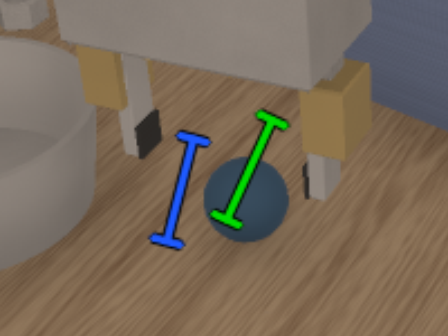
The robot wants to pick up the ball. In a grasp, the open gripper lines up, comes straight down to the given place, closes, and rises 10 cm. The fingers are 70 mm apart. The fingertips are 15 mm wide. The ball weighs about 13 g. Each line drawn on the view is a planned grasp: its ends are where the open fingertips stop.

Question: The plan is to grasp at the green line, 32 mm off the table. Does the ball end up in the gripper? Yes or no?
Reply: No
